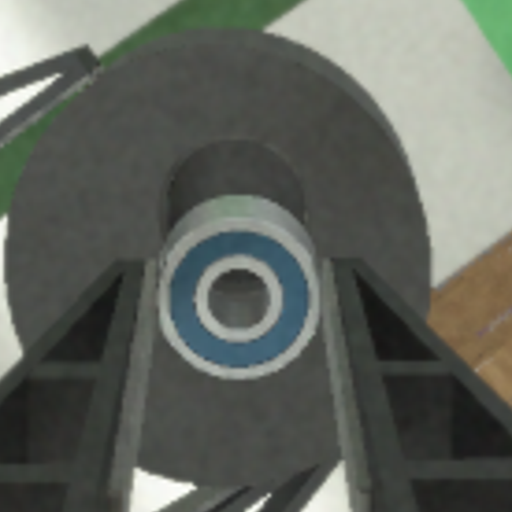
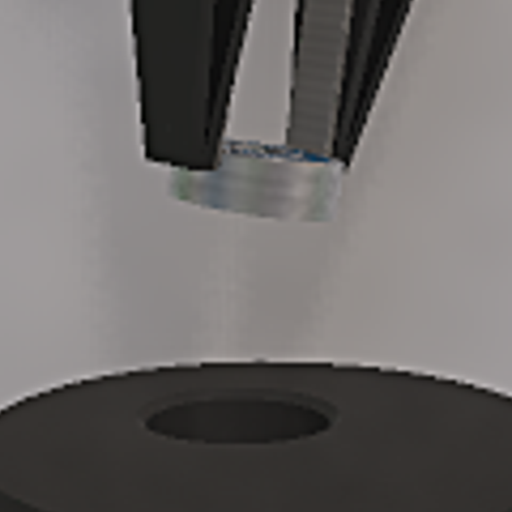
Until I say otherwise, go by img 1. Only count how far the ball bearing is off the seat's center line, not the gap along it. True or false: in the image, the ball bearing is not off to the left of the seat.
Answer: True
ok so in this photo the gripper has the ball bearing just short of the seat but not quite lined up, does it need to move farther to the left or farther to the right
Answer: farther to the left
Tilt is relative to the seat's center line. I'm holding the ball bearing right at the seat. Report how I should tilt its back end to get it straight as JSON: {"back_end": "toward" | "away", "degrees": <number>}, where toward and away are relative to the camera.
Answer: {"back_end": "toward", "degrees": 6}
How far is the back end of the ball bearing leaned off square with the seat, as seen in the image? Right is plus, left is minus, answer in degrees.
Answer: 6°
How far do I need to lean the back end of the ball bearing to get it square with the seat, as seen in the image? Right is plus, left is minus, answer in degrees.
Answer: -6°
